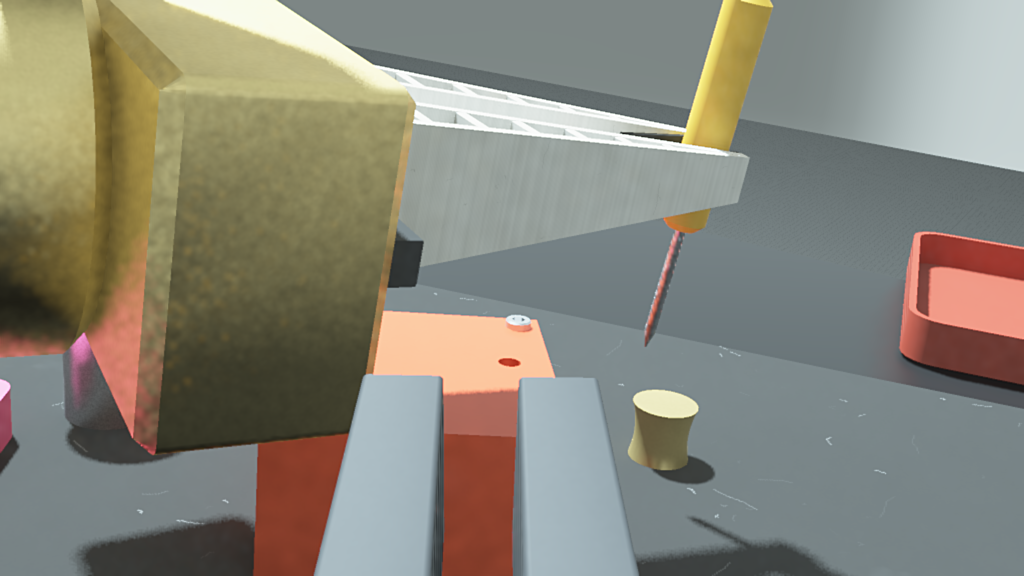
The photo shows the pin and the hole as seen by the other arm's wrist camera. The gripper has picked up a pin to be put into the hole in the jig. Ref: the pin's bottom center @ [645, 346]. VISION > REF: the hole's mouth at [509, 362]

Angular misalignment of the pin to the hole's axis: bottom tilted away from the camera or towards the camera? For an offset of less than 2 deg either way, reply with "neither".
neither

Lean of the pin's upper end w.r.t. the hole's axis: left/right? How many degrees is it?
Right, 8 deg

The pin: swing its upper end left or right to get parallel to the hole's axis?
Left

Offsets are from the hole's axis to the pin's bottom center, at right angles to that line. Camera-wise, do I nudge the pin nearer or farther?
nearer

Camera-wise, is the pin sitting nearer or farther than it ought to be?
farther

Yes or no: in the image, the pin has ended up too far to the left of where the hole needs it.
No

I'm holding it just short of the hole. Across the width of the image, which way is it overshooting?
To the right.

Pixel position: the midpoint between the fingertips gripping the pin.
[717, 166]

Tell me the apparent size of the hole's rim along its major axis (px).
23 px

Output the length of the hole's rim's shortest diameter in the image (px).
9 px

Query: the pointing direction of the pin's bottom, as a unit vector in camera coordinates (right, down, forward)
[-0.23, 0.91, 0.35]

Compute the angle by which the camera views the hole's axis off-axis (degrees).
68 deg

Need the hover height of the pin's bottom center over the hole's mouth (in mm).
2.0 mm

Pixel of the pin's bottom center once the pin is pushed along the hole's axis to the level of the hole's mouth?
[644, 354]

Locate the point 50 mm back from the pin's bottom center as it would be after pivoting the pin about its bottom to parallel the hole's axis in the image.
[673, 151]
